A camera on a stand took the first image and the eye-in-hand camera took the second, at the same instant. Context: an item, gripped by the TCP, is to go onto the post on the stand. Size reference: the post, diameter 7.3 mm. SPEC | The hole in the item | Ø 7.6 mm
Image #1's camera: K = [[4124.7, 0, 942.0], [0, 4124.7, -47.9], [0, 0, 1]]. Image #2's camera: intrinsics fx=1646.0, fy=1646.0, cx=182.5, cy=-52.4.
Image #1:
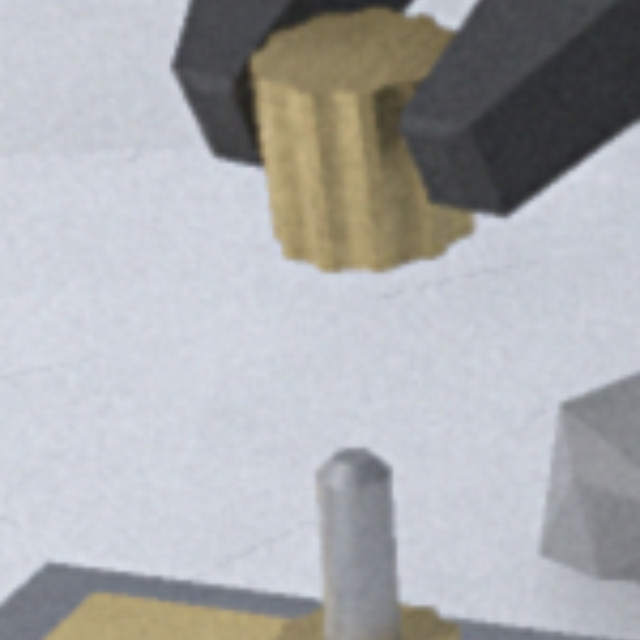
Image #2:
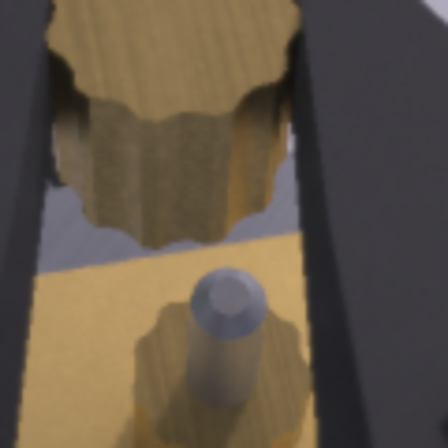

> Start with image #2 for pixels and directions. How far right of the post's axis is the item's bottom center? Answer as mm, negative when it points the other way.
-6
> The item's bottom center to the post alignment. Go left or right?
Right
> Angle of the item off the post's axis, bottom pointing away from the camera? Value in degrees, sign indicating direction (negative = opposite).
-5
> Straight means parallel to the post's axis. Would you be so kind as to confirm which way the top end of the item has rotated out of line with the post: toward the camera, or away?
Away
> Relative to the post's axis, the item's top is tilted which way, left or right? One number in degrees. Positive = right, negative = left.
-1
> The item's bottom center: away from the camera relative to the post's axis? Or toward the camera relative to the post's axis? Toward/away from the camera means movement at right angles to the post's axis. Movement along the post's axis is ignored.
Away
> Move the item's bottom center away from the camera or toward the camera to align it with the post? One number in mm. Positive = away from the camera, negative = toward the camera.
-2
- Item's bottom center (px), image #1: (376, 227)
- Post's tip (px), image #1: (352, 455)
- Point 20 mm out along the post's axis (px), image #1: (340, 261)
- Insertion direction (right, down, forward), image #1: [0.01, 0.95, 0.31]
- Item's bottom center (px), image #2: (170, 148)
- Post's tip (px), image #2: (229, 295)
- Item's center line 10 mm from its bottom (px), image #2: (171, 77)
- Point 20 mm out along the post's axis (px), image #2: (239, 200)
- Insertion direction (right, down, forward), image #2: [-0.02, 0.57, 0.82]
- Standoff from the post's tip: 25 mm
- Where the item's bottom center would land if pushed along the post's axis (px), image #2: (167, 275)
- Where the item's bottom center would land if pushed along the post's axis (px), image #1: (391, 475)
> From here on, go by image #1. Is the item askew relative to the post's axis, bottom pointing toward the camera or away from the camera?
Away
